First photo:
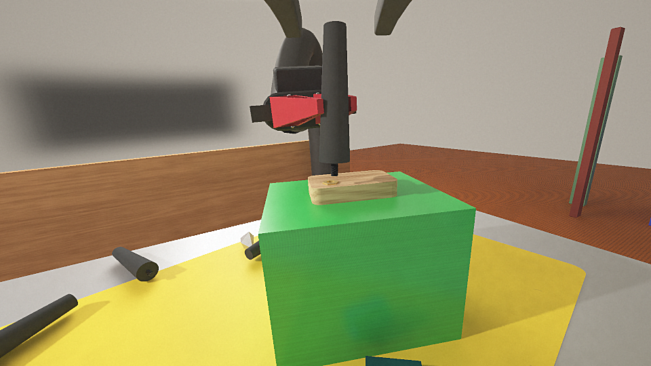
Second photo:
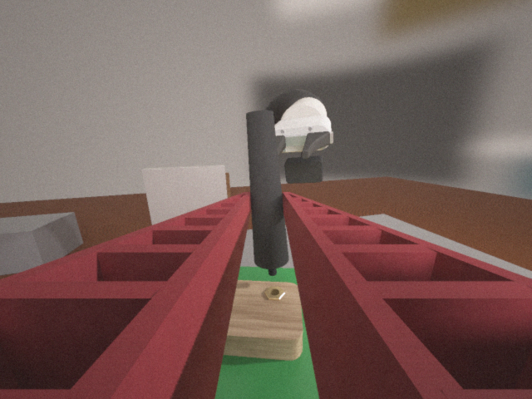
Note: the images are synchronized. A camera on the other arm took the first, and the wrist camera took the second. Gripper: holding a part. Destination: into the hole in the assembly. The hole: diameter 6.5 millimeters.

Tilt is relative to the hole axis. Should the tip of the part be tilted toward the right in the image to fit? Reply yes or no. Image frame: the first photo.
yes
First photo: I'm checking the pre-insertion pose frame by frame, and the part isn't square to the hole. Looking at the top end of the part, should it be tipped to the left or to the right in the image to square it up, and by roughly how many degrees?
To the left, about 3°
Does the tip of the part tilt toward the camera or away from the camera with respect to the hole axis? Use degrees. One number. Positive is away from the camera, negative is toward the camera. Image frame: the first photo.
-1
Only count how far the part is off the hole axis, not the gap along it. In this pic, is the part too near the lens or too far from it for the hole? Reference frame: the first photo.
Too near
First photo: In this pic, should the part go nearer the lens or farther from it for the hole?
Farther
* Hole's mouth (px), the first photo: [330, 181]
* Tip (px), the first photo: [334, 175]
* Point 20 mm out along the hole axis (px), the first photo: [329, 157]
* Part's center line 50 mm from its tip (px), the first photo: [334, 109]
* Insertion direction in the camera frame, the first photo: [0.05, 0.96, 0.27]
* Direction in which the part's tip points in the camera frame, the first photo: [0.01, 0.97, 0.25]
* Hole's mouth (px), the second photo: [274, 292]
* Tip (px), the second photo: [272, 273]
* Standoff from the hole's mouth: 7 mm
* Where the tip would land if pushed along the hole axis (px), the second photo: [272, 282]
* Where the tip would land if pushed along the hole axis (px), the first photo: [334, 184]
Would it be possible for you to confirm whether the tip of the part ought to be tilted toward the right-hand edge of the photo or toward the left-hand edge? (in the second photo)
It ought to be tilted toward the left-hand edge.
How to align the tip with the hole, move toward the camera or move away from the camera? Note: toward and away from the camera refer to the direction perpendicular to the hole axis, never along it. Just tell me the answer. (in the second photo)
Toward
